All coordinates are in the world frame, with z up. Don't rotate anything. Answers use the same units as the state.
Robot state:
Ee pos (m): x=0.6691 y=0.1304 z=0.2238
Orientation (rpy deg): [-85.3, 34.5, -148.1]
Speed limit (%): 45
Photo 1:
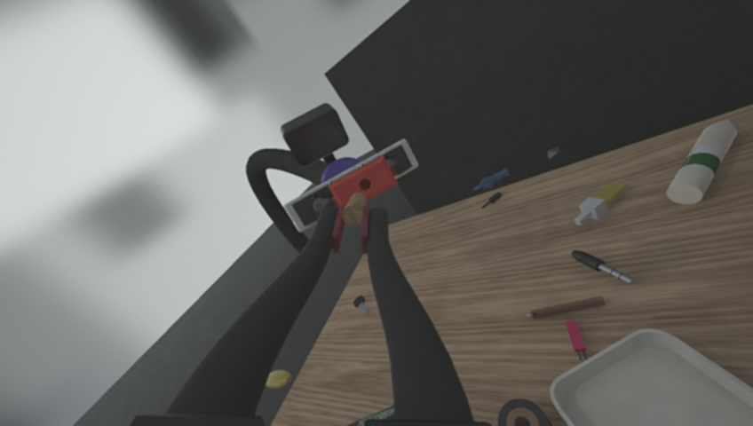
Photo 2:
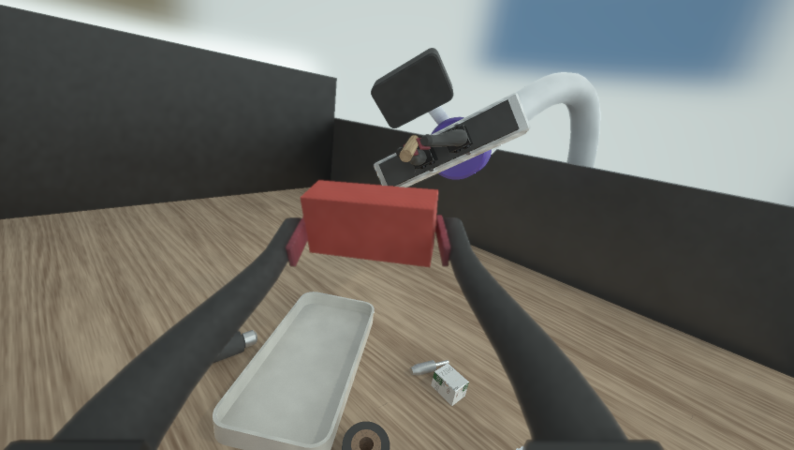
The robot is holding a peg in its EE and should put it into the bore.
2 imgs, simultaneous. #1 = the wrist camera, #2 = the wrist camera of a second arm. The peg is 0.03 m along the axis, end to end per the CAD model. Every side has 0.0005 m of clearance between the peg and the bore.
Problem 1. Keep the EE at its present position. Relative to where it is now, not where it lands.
x=0.0000 y=0.0000 z=0.0000

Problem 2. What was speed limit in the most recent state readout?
45%
